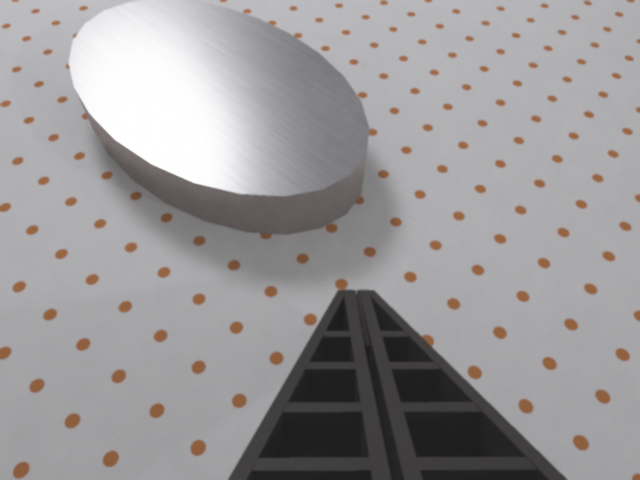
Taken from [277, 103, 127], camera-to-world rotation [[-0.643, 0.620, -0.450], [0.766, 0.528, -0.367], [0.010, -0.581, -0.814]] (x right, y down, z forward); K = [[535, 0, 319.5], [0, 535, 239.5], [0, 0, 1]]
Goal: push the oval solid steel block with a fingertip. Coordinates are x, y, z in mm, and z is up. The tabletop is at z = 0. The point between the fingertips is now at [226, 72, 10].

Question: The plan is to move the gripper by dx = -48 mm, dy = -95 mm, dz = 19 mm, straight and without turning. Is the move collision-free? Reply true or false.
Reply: false

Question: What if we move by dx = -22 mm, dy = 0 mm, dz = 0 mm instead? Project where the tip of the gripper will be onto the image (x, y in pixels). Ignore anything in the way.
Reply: [407, 262]
